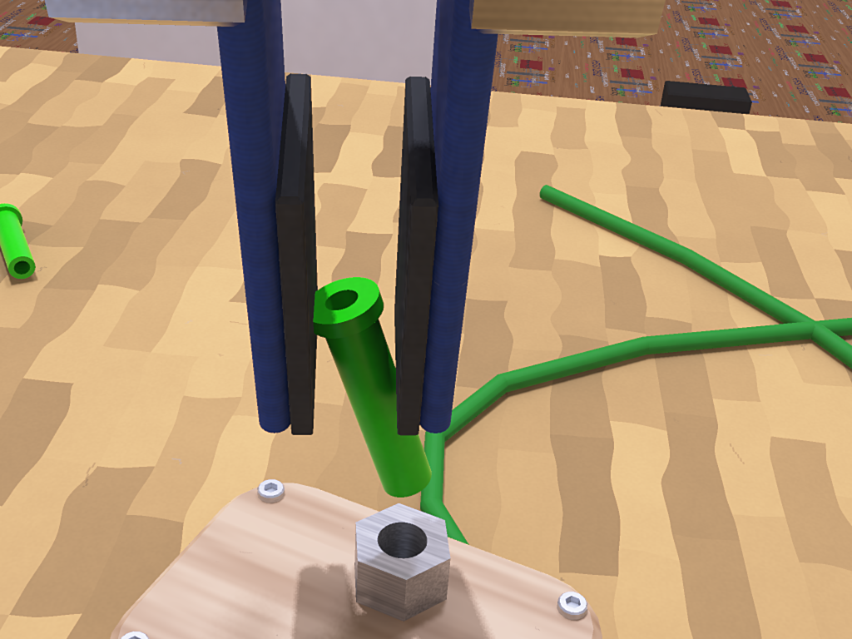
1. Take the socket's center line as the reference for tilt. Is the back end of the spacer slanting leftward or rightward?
It slants leftward.
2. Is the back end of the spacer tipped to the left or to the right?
left
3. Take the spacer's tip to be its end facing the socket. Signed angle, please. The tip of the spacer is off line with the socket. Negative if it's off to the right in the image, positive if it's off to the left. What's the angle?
-17°
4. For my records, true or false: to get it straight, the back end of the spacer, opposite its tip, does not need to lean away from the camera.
False
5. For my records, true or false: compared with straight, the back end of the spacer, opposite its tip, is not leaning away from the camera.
True
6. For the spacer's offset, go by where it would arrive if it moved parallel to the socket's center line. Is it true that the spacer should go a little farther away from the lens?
Yes
